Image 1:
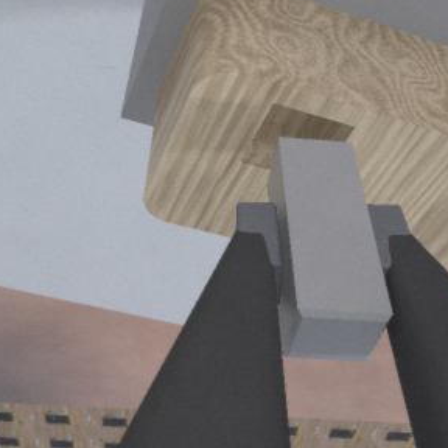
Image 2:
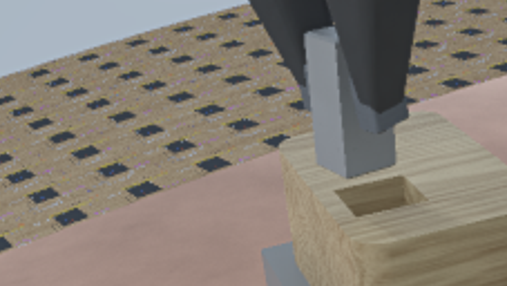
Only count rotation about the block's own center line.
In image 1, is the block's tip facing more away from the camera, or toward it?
Away

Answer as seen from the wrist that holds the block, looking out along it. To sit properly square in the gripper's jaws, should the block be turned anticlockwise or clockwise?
Anticlockwise

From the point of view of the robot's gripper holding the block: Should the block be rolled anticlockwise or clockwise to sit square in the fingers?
Anticlockwise

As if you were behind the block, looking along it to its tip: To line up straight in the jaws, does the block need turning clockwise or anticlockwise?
Anticlockwise
